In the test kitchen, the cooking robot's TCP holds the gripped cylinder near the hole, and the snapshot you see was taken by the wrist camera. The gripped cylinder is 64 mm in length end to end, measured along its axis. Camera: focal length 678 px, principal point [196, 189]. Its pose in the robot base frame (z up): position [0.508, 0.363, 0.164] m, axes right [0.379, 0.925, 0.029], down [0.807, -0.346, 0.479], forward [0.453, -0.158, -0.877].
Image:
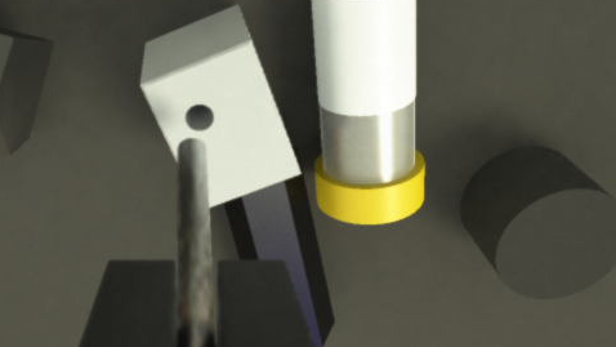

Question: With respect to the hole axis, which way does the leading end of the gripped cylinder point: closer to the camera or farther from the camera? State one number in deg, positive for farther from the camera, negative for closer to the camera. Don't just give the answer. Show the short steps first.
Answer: If it were straight, the gripped cylinder would be seen about 25° from end-on
It's seen about 39° from end-on
Its tail end leans 39 - 25 = 14° farther from the camera, so its leading end points closer to the camera
=> -14

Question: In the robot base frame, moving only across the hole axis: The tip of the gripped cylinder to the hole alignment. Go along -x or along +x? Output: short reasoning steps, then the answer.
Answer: Move right ≈ 2.0 mm, along [0.32, 0.95, 0.00]
Move farther from the camera ≈ -2.6 mm, along [0.95, -0.32, 0.00]
x: 2.0 × 0.32 + -2.6 × 0.95 = -1.8 mm
=> -x

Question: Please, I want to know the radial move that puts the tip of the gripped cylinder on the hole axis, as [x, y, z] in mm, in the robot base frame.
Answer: [-1.8, 2.7, 0.0]

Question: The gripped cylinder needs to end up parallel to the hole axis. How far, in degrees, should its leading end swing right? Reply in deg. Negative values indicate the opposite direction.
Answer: -1

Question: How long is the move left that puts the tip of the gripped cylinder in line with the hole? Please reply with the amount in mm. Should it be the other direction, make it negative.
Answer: -2.0

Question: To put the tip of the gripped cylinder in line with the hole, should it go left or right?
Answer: Right

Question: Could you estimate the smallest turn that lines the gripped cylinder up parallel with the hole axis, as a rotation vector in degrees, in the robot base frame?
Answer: [-6, -13, 0]

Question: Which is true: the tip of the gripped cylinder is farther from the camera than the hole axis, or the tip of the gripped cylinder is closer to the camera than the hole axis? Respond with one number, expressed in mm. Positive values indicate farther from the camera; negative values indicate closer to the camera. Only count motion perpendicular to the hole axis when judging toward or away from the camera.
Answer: 2.6
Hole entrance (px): [199, 117]
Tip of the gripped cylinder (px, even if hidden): [192, 147]
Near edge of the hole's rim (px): [198, 104]
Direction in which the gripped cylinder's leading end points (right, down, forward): [-0.02, -0.67, 0.74]
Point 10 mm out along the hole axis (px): [201, 137]
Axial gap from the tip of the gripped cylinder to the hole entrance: 9.2 mm
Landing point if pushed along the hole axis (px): [191, 129]
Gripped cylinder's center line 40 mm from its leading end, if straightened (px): [198, 261]
